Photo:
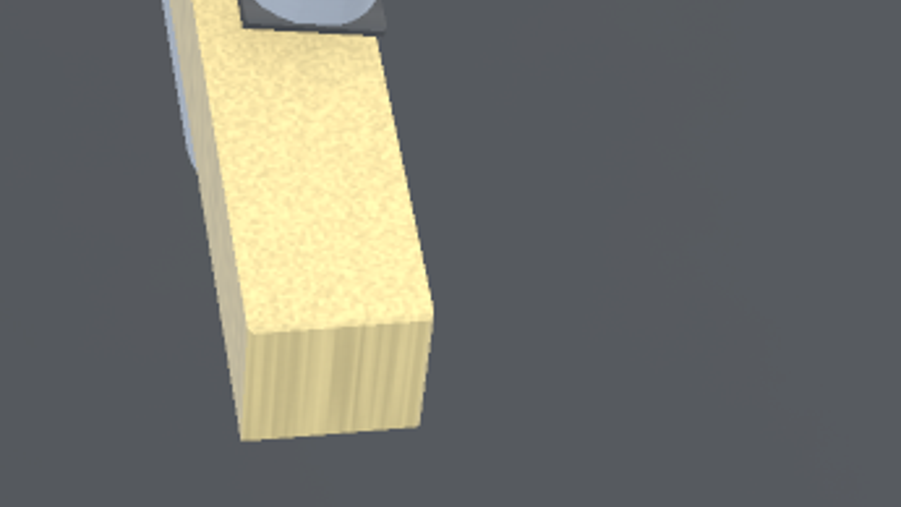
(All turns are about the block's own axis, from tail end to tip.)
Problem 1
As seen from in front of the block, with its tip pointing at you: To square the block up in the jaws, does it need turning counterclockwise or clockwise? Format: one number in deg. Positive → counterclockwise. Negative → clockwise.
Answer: -9
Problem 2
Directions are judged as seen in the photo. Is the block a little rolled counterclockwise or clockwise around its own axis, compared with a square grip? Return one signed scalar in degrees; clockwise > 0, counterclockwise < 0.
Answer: -9
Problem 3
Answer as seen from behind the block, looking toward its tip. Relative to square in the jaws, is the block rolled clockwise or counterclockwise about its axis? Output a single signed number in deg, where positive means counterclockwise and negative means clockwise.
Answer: -9
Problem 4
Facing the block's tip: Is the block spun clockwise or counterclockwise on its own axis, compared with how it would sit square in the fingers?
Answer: counterclockwise
